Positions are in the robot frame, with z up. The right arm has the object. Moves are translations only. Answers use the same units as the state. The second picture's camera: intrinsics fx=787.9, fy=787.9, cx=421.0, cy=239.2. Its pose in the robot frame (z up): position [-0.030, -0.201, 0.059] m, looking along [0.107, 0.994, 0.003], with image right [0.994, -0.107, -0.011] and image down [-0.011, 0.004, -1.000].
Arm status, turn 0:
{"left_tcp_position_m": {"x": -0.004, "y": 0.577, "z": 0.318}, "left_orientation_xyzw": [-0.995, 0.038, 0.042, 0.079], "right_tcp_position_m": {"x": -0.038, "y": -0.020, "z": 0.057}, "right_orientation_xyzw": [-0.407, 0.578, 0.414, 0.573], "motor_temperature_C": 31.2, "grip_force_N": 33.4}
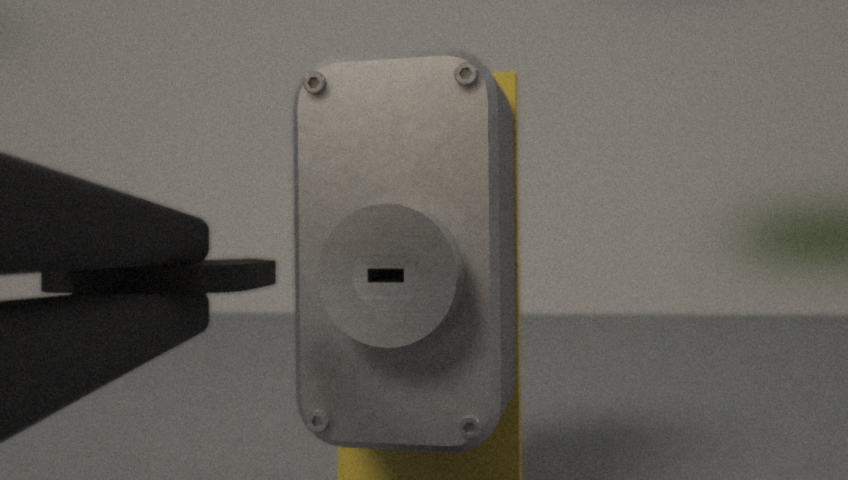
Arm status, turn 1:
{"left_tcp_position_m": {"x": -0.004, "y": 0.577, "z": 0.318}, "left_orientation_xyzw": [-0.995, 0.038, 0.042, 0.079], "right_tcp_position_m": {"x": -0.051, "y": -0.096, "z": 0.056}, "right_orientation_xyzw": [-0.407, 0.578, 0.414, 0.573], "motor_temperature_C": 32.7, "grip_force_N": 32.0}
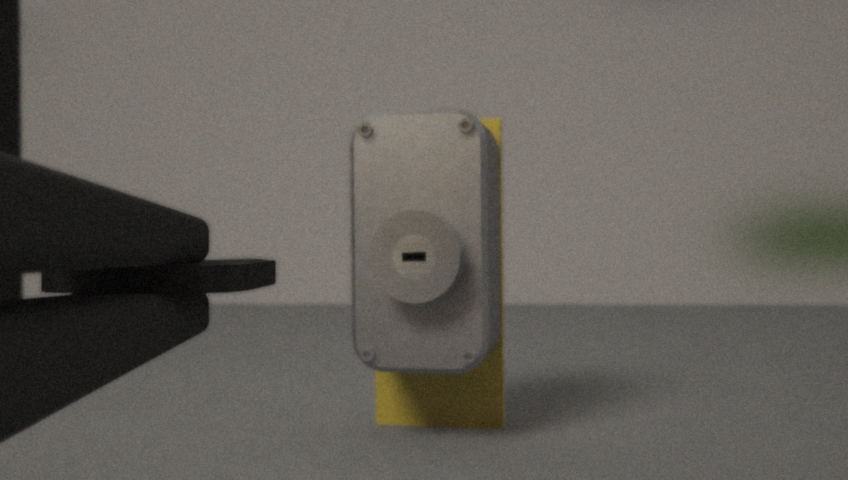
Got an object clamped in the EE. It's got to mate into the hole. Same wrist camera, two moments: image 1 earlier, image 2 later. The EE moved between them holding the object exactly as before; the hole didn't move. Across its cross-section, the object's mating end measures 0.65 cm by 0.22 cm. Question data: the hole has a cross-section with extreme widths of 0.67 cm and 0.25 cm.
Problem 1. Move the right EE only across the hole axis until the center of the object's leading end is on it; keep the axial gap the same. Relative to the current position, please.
{"x": 0.010, "y": -0.003, "z": 0.000}
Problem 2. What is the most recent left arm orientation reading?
[-0.995, 0.038, 0.042, 0.079]
